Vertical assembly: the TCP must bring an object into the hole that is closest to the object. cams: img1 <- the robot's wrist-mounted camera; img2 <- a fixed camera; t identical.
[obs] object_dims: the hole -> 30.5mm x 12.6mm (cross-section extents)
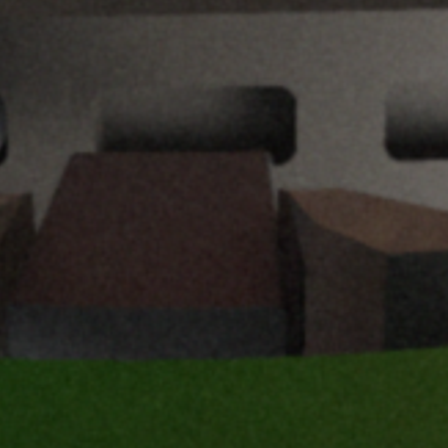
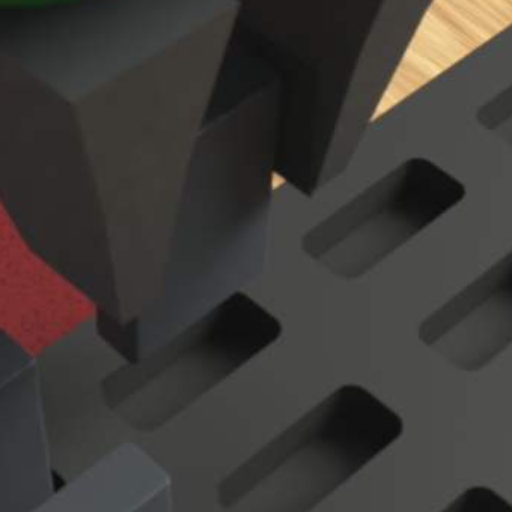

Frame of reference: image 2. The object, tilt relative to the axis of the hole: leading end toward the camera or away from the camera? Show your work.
Leading end at [182, 299]
20 mm back along its center line: [184, 208]
If it were straight, that would be at [180, 202]
The difference has a component of 6.0 px toward the camera
At about 5.42 px/mm, that's 6.0 / 5.42 = 1.1 mm
Its rear end leans asin(1.1 / 20) = 3° that way, so its leading end points away from the camera
=> Away
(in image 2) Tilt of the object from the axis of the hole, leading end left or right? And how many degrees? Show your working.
Leading end at [182, 299]
20 mm back along its center line: [184, 208]
If it were straight, that would be at [180, 202]
The difference has a component of 3.6 px right
At about 7.47 px/mm, that's 3.6 / 7.47 = 0.5 mm
Its rear end leans asin(0.5 / 20) = 1° that way, so its leading end points left
=> Left, 1°
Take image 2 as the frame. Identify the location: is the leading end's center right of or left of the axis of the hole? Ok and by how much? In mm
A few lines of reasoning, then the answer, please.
Leading end at [182, 299], hole at [190, 358]
Gap along the axis ≈ 18.2 mm
Pushed straight in, it lands at [184, 376]
Its miss has a component of 6.5 px left
Scale that way ≈ 6.53 px/mm
Offset = 6.5 / 6.53 = 1.0 mm
=> Left, 1.0 mm
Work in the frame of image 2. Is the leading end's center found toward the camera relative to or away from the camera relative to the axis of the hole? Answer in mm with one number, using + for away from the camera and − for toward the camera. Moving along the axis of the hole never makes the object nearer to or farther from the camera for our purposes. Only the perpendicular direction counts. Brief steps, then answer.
Image 2: leading end at [182, 299], hole at [190, 358]
Image 1: leading end at [169, 181], hole at [195, 128]
Let g be the gap along the axis, d the offset away from image 2's camera, and s the offset to the right in image 2
s ≈ -1.0 mm
In image 2 it looks 8.6 mm out along the axis: 0.62 g + 0.78 d = 8.6
In image 1 it looks 7.2 mm out along the axis: 0.29 g - 0.76 d + 0.59 s = 7.2
Solving: g = 18.1 mm, d = -3.3 mm
=> -3.3
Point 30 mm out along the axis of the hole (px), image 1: [191, 200]
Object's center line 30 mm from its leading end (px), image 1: [152, 297]
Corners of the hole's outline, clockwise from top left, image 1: [91, 88], [297, 84], [296, 165], [95, 169]
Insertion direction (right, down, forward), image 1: [0.01, -0.16, 0.99]
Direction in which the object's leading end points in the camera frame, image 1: [0.02, -0.21, 0.98]
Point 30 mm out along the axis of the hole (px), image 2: [188, 225]
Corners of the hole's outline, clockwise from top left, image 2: [88, 389], [233, 285], [289, 329], [144, 438]
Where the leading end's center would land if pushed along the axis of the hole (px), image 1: [174, 140]
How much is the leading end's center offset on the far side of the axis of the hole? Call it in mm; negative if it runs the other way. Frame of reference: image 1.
2.2
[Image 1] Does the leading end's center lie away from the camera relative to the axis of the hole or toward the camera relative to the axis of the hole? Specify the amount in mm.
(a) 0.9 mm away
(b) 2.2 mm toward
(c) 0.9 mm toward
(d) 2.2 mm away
d
